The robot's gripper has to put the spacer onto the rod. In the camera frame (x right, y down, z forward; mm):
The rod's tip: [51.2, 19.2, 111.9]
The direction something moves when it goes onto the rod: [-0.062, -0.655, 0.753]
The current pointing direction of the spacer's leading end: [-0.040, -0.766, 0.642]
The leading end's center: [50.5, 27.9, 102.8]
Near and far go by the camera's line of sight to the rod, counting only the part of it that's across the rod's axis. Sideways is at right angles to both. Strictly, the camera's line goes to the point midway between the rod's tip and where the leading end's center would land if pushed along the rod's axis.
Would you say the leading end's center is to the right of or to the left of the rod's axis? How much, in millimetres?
1.6 mm left

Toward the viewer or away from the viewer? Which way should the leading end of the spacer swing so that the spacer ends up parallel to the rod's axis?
Away

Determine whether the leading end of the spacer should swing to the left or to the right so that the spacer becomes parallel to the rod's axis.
Left
